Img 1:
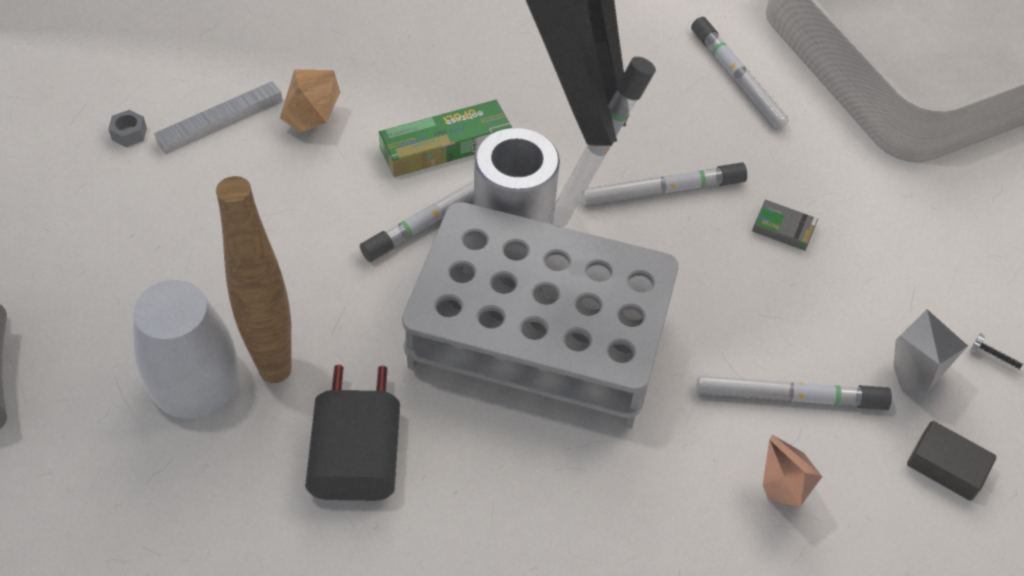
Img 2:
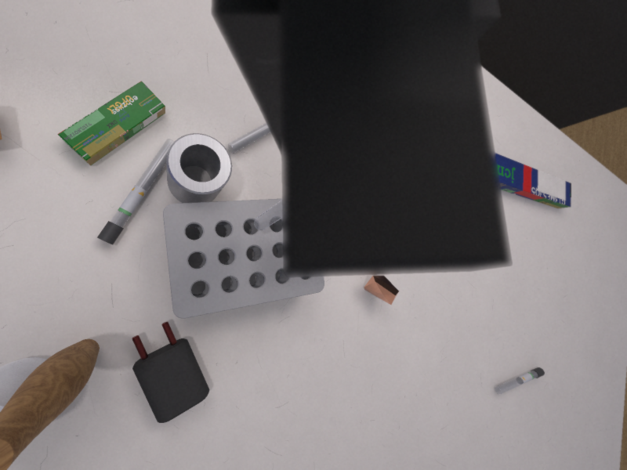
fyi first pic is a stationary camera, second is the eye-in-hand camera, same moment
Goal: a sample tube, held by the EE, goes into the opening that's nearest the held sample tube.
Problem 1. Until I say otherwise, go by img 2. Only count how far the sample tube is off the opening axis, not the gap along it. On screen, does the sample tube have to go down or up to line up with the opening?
Up
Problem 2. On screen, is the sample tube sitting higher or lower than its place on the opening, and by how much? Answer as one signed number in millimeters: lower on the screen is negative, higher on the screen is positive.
-1.0 mm
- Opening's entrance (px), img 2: (251, 226)
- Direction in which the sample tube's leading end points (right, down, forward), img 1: [-0.35, 0.65, 0.68]
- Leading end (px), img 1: (557, 220)
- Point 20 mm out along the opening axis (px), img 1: (560, 231)
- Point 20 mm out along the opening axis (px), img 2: (259, 224)
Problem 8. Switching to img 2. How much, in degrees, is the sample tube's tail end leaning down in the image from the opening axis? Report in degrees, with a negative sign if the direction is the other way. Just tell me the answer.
-14
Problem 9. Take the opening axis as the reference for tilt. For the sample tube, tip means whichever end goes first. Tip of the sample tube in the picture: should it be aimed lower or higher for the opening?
higher
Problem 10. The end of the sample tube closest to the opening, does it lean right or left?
It leans left.
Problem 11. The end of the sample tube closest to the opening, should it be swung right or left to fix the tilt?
It should be swung right.
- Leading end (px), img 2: (259, 224)
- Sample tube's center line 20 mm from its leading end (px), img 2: (276, 212)
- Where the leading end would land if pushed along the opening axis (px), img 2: (249, 228)
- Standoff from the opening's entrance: 27.4 mm
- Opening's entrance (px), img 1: (557, 260)
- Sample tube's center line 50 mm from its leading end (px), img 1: (606, 132)
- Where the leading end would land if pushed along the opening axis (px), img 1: (552, 260)
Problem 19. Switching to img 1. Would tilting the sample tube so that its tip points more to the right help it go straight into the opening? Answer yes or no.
yes
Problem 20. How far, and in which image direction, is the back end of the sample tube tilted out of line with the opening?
18° to the right
